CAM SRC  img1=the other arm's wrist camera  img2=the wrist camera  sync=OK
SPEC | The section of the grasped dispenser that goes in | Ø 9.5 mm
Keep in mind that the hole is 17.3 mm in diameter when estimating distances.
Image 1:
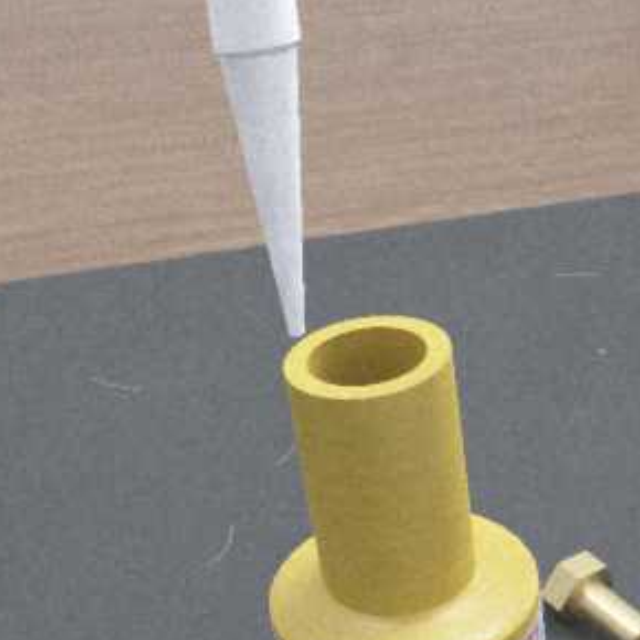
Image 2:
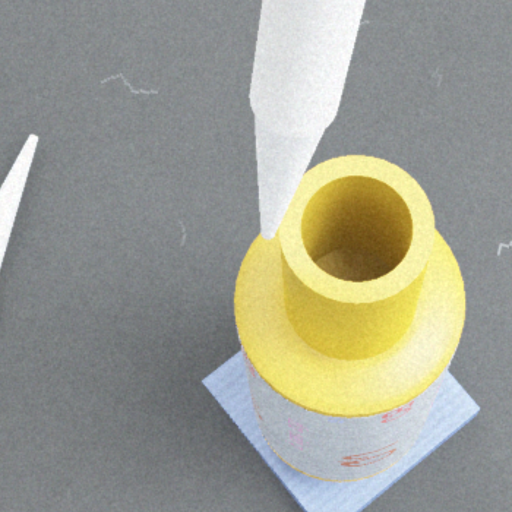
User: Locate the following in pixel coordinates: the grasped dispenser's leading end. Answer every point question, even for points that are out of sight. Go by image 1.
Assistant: (297, 334)
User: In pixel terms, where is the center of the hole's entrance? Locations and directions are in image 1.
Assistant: (366, 355)
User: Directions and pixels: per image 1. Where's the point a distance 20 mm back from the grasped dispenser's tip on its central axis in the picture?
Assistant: (276, 185)
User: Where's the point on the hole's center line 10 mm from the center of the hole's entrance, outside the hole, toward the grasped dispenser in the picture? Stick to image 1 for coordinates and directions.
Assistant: (357, 292)
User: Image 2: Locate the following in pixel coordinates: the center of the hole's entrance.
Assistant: (357, 228)
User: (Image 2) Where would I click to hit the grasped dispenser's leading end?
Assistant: (267, 233)
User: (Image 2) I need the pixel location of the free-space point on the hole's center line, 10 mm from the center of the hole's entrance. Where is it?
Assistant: (359, 206)
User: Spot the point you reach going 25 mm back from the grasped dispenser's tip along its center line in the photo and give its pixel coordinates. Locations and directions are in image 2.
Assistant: (284, 149)
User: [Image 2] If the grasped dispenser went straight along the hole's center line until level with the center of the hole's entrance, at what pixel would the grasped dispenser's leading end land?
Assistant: (270, 255)
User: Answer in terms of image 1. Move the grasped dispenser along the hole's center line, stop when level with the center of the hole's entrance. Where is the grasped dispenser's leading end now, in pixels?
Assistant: (309, 403)
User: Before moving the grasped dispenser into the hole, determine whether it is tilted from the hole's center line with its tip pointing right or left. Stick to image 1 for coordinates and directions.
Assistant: left
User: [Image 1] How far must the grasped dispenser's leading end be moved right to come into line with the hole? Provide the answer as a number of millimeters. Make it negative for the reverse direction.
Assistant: +8.9
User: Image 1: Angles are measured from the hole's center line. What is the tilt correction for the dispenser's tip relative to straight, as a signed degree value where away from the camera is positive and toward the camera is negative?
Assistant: +9°
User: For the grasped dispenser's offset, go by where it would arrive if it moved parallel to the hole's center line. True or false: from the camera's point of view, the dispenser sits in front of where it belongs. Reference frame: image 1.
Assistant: True
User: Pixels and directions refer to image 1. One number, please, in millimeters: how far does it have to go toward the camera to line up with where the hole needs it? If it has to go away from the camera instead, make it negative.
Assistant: -10.8 mm
